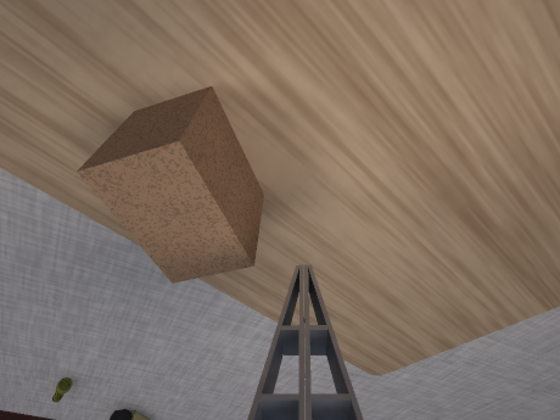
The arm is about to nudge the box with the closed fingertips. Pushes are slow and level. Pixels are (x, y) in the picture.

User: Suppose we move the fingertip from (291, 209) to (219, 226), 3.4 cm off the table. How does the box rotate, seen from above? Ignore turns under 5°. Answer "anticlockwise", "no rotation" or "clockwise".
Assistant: clockwise
